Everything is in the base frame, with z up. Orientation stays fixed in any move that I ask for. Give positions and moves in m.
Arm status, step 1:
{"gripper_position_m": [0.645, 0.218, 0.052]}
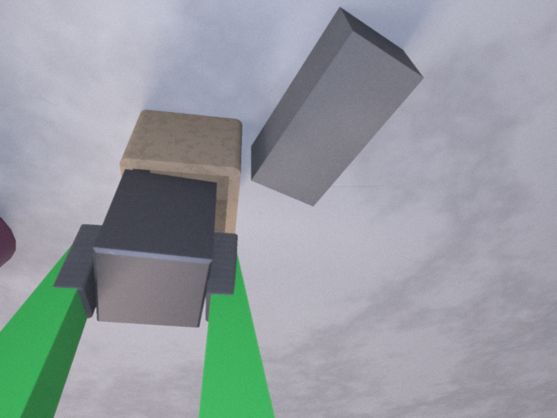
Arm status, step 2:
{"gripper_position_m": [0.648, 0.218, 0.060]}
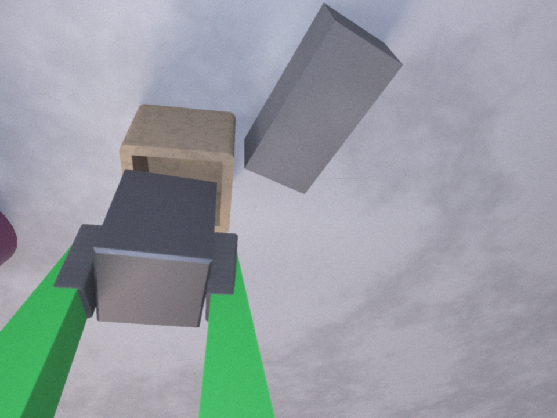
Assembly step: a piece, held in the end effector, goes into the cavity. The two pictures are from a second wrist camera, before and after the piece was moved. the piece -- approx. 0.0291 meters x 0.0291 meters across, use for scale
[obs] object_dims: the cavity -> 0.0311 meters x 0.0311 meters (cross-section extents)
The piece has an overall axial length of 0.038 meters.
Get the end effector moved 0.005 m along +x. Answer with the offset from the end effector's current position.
[0.005, 0.000, 0.000]
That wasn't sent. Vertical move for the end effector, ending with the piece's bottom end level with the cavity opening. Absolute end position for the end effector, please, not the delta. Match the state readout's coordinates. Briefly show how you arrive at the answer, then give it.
Now at [0.648, 0.218, 0.060]
Move by [0.000, 0.000, -0.011]
x: 0.648 + 0.000 = 0.648
y: 0.218 + 0.000 = 0.218
z: 0.060 - 0.011 = 0.049
So: [0.648, 0.218, 0.049]
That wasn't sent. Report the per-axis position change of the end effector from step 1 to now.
[0.003, 0.000, 0.008]
